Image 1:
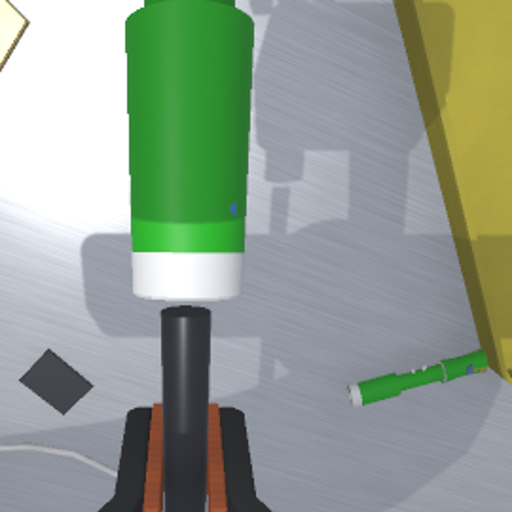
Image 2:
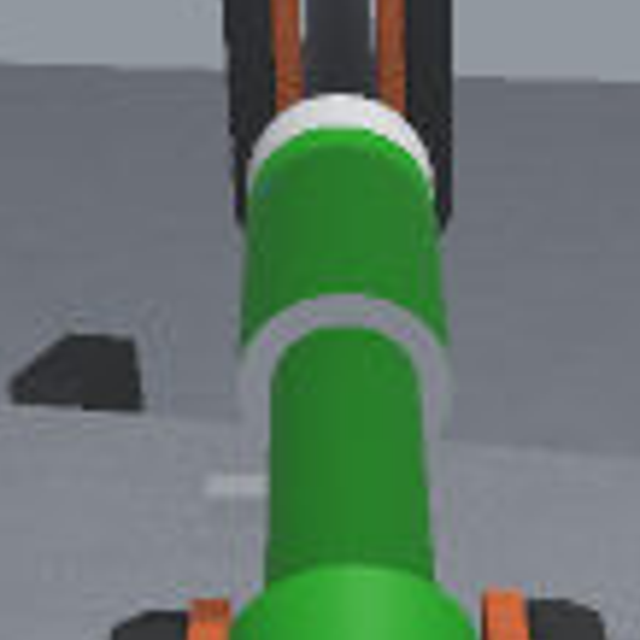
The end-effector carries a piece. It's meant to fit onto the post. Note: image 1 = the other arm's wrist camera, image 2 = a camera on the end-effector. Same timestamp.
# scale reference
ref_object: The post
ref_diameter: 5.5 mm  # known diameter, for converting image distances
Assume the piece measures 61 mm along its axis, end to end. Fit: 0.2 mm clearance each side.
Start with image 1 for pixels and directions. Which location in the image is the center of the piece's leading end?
(187, 295)
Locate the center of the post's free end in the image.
(186, 311)
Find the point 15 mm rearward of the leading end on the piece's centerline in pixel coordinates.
(188, 125)
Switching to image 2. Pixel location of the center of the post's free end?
(343, 198)
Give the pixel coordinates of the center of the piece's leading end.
(340, 183)
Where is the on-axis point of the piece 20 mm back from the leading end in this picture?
(344, 366)
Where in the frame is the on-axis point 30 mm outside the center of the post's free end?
(350, 427)
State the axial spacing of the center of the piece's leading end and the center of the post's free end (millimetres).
2
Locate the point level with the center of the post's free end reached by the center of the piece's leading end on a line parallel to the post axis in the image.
(339, 171)
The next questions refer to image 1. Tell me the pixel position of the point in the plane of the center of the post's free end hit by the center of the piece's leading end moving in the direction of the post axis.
(187, 315)
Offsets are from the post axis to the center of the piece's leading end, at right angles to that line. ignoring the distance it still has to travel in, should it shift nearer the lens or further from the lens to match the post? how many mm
further from the lens, 2 mm
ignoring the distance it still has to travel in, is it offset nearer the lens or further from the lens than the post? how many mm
nearer the lens, 2 mm
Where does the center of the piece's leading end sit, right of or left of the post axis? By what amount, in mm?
0 mm
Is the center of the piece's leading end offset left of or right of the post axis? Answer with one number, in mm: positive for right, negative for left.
0
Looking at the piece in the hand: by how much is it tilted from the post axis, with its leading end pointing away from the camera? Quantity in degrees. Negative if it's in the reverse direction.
-6.9
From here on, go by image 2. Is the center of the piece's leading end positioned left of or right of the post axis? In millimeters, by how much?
0 mm
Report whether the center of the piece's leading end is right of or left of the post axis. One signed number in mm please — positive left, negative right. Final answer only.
0
